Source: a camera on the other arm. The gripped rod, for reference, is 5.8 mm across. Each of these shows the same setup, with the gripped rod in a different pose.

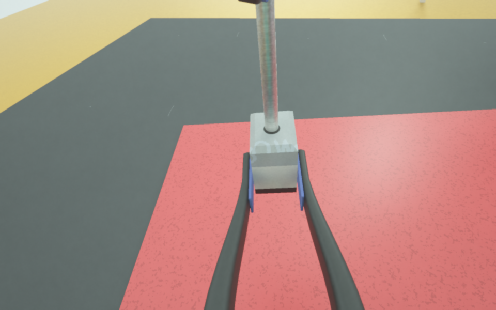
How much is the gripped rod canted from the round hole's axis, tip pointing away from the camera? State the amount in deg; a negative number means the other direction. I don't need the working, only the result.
0
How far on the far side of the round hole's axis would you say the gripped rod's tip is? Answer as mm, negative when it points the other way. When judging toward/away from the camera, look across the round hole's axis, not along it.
0.7
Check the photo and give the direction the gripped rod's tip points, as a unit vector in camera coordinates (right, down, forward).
[0.10, 0.66, 0.74]
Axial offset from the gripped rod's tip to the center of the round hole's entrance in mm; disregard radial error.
0.2 mm

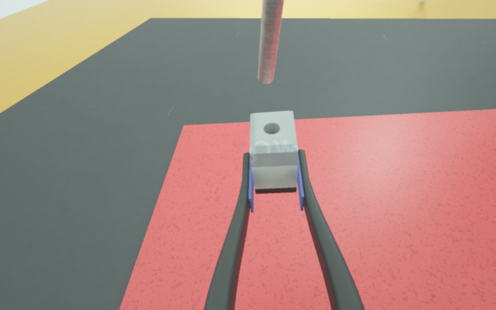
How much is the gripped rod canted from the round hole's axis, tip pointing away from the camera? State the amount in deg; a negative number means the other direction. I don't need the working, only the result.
17
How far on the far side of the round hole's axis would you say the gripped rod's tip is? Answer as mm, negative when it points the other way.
0.3
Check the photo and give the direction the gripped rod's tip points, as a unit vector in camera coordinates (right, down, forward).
[-0.01, 0.42, 0.91]
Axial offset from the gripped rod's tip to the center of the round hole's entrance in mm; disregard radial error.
25.2 mm

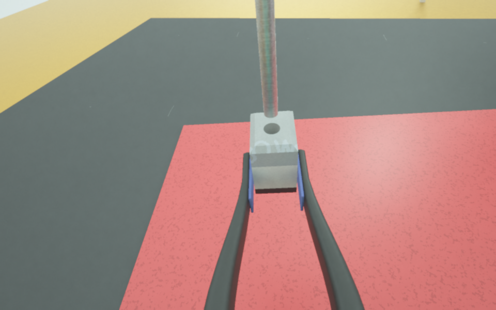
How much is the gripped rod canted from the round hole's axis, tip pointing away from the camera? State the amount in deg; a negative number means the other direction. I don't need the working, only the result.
0
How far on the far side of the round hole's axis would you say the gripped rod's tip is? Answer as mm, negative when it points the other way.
0.0
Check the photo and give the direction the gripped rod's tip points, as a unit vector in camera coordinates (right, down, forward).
[0.10, 0.66, 0.74]
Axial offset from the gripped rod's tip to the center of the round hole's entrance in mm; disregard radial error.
8.4 mm

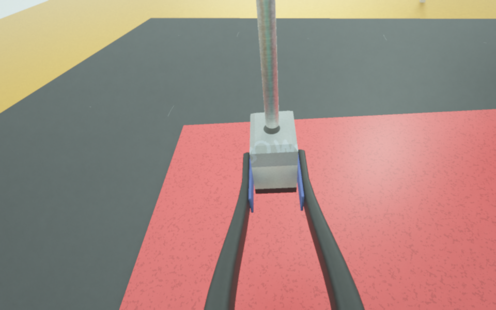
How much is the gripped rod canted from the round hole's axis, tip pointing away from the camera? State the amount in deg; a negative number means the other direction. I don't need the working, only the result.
0
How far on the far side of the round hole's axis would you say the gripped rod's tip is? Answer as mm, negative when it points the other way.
0.6
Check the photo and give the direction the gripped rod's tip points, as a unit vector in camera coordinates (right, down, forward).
[0.10, 0.66, 0.74]
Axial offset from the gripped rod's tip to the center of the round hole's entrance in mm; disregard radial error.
2.2 mm

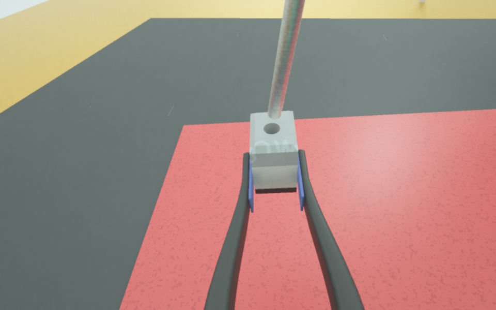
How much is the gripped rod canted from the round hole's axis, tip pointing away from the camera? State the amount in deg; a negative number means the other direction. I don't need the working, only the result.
6
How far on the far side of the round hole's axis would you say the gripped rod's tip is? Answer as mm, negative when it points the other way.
2.6
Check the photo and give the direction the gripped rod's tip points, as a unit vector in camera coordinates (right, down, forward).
[-0.05, 0.58, 0.81]
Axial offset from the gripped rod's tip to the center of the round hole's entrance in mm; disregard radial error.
5.7 mm
